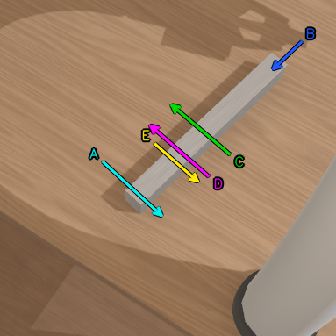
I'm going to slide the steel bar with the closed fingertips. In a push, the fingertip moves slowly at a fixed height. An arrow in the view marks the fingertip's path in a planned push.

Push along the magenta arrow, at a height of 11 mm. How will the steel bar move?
It slides, and turns clockwise by about 35° (seen from above).
